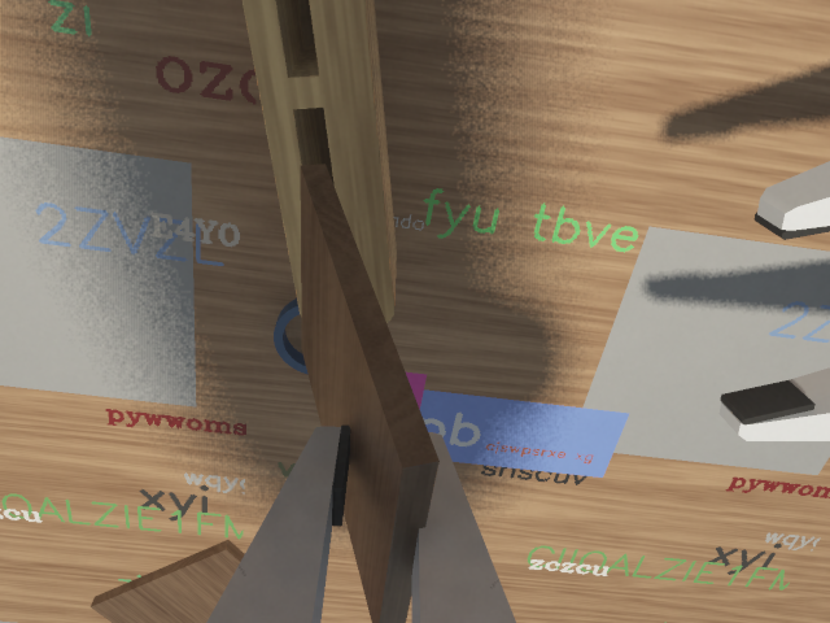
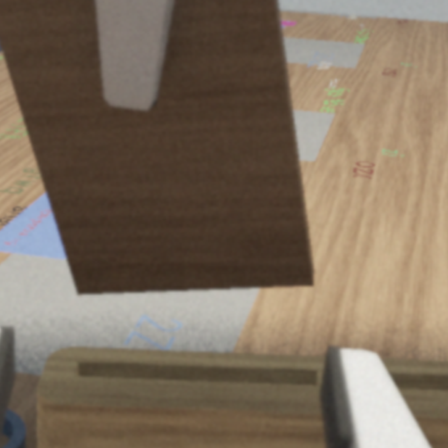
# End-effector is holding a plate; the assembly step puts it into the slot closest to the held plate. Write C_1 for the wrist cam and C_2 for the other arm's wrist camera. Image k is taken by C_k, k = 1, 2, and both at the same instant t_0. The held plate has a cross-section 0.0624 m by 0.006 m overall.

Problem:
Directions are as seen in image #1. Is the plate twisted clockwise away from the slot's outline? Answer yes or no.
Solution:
Yes

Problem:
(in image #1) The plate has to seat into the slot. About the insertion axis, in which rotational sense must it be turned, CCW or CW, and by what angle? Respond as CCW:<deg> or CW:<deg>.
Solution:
CCW:8

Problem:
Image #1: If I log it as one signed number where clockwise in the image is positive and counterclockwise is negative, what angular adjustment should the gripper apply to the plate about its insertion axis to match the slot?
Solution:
-8°

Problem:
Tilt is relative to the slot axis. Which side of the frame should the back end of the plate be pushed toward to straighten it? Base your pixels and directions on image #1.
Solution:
Left

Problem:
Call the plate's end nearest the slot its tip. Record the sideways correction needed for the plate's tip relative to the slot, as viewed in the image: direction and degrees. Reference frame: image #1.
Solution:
Right, 19°

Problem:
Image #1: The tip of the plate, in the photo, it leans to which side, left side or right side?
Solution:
left

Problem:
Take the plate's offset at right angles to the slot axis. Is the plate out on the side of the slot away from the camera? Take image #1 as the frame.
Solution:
Yes

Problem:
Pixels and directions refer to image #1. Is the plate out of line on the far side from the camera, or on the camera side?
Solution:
On the far side from the camera, 2.0 mm.

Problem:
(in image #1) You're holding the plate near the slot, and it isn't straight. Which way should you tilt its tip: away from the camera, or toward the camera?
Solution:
away
